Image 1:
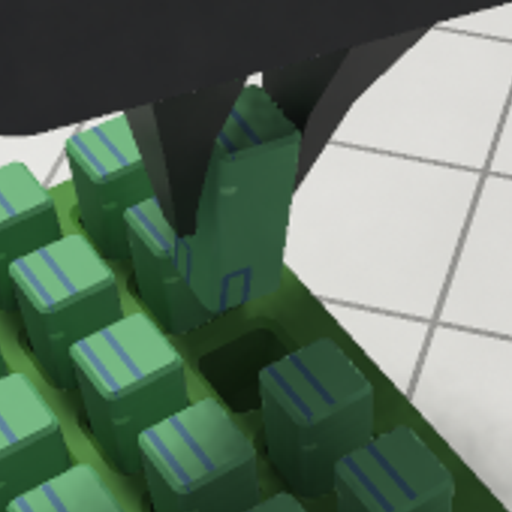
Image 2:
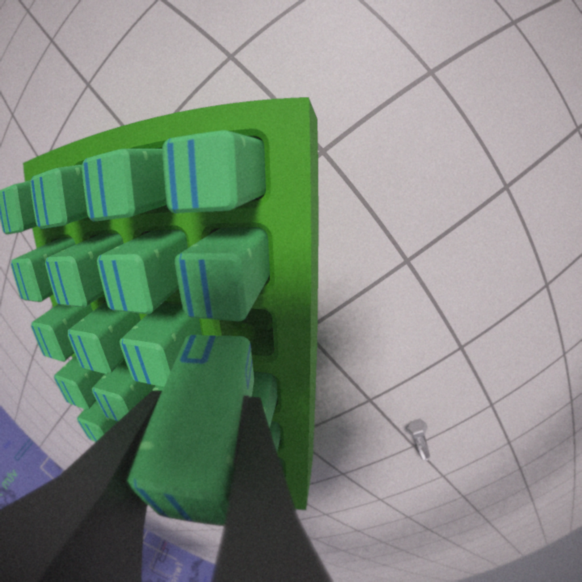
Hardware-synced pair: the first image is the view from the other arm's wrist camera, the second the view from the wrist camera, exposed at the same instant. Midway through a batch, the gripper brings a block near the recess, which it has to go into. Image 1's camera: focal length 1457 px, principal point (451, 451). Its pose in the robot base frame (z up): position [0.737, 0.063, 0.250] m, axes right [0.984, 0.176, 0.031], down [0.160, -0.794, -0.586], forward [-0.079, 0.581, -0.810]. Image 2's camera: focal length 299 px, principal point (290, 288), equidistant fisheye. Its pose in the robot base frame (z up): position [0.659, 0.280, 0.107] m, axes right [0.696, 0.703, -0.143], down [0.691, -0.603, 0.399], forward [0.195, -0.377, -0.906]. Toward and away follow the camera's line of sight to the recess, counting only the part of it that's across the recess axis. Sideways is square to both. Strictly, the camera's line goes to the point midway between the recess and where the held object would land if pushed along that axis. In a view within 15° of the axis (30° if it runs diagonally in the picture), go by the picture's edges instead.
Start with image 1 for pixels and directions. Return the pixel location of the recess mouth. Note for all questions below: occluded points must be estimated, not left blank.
(250, 364)
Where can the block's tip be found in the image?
(226, 276)
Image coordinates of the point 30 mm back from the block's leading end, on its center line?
(238, 150)
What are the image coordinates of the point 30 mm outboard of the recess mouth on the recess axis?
(236, 253)
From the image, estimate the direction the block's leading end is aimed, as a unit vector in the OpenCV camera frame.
[-0.19, 0.59, 0.78]
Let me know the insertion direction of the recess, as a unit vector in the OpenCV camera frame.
[-0.03, 0.59, 0.81]
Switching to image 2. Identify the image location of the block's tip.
(221, 358)
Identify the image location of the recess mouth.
(245, 335)
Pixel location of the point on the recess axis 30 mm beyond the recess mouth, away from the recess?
(208, 407)
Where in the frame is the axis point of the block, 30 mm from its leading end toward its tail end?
(191, 473)
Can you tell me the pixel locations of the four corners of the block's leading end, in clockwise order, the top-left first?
(189, 335), (246, 337), (250, 379), (199, 376)
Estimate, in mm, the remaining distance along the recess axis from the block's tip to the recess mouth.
19.3 mm
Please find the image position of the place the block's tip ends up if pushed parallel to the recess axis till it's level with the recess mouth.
(243, 318)
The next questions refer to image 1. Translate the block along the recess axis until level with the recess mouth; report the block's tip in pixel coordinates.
(235, 345)
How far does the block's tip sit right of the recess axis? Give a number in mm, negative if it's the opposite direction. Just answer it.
-2.4
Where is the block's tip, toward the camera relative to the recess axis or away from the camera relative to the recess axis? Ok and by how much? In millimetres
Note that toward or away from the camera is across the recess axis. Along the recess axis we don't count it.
Away, 5.1 mm
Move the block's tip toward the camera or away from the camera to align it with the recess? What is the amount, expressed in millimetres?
Toward, 5.1 mm
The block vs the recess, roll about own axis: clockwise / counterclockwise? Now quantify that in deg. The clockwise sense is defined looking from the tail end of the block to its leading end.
Clockwise, 2°
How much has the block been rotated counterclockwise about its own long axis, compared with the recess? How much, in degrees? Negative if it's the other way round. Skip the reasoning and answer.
-2
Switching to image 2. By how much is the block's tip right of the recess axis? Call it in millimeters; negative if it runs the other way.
-2.7
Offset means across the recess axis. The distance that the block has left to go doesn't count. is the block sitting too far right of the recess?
no
